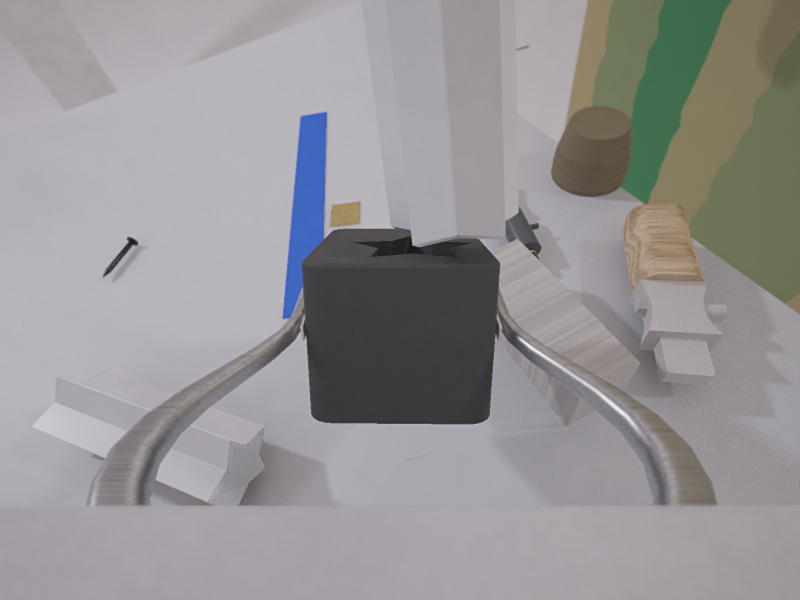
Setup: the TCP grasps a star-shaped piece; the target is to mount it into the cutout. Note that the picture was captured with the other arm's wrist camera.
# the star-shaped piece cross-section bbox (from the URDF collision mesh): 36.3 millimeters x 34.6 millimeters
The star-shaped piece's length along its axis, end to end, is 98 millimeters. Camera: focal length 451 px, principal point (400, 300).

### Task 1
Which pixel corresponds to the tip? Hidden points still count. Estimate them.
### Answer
(455, 228)
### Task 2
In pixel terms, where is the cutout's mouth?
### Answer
(413, 246)
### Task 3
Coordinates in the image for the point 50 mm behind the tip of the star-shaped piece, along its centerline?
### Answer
(440, 18)
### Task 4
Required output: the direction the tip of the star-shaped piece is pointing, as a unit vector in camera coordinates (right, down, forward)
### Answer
[0.12, 0.91, 0.40]
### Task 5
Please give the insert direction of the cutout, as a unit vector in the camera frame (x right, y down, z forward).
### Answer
[0.00, 0.95, 0.30]
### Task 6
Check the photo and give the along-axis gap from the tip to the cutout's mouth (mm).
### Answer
7 mm
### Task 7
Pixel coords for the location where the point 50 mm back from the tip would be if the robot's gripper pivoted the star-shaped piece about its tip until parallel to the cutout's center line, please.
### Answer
(463, 21)
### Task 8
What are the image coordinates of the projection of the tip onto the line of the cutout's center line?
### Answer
(413, 223)
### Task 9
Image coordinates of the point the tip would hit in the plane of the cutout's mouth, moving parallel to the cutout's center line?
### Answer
(454, 253)
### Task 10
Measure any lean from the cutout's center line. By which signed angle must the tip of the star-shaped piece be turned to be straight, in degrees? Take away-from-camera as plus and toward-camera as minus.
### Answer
-7°
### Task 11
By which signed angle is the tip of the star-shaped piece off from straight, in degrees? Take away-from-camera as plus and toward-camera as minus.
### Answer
+7°
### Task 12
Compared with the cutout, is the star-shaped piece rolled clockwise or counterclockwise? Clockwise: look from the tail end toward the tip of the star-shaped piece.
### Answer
clockwise
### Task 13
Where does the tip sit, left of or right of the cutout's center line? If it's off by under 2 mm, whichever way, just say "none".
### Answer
right
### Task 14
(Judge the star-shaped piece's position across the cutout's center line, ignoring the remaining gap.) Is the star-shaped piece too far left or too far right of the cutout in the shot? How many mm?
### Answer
Right, 12 mm
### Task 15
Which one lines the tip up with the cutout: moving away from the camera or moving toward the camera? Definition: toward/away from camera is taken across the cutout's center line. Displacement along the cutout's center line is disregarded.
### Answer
away
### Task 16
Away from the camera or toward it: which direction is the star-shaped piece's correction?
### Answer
Away from the camera.
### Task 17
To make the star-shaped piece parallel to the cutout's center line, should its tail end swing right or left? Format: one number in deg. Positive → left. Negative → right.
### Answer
-6
